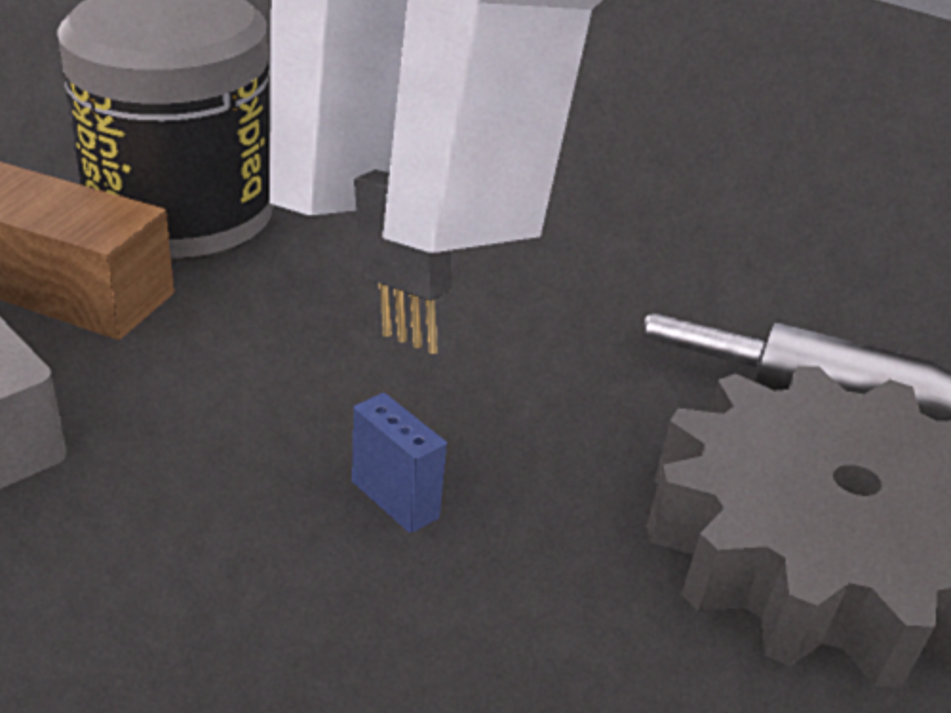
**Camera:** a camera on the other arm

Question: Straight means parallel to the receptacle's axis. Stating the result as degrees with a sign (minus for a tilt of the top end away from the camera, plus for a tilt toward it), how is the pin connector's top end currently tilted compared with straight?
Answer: -8°

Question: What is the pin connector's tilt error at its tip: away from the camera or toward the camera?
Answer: The tip is off by 8° toward the camera.

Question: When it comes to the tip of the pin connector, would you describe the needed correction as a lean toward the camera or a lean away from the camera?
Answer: Away

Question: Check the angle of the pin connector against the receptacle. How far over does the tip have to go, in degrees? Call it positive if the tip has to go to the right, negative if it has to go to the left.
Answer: -6°

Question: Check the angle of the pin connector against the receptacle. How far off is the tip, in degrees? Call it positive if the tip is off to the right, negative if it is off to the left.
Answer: +6°

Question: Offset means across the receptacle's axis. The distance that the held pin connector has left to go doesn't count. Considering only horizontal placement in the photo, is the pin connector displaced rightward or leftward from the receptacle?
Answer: It's displaced rightward.

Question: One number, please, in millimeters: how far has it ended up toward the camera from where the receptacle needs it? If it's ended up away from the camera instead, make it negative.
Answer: -1.1 mm

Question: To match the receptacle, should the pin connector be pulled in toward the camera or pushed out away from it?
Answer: Pulled in

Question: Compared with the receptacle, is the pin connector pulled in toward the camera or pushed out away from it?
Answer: Pushed out

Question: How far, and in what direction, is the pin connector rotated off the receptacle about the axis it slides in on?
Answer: 7 degrees counterclockwise
